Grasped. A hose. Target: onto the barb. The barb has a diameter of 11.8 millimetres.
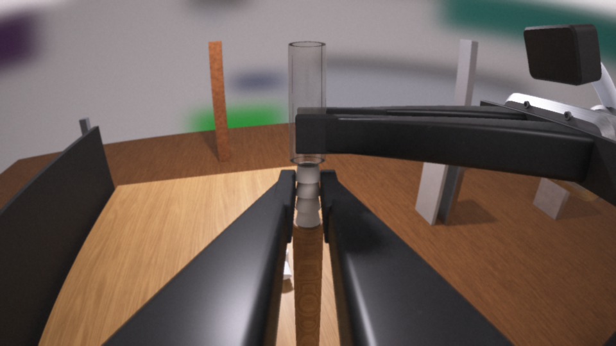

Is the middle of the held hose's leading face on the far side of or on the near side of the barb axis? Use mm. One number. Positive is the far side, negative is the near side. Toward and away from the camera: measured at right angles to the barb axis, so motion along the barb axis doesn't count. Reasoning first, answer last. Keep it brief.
Leading end at (307, 160), barb at (308, 164)
Gap along the axis ≈ 2.4 mm
Pushed straight on, it lands at (307, 165)
Its miss has a component of 1.2 px to the near side
Scale that way ≈ 0.7 px/mm
Offset = 1.2 / 0.7 = 1.7 mm
Final answer: -1.7

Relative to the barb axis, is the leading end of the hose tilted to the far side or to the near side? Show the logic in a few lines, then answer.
If it were straight, the hose would be seen about 73° from end-on
It's seen about 76° from end-on
Its back end leans 76 - 73 = 3° to the far side, so its leading end points to the near side
Final answer: near side

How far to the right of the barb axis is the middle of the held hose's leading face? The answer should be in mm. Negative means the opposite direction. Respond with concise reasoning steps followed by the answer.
Leading end at (307, 160), barb at (308, 164)
Gap along the axis ≈ 2.4 mm
Pushed straight on, it lands at (307, 165)
Its miss has a component of 0.6 px left
Scale that way ≈ 2.31 px/mm
Offset = 0.6 / 2.31 = 0.3 mm
Final answer: -0.3

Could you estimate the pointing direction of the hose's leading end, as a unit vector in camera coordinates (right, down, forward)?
[0.00, 0.96, 0.28]

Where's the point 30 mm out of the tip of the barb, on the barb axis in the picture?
(308, 95)

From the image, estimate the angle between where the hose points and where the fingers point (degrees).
90°

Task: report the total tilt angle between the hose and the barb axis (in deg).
3°
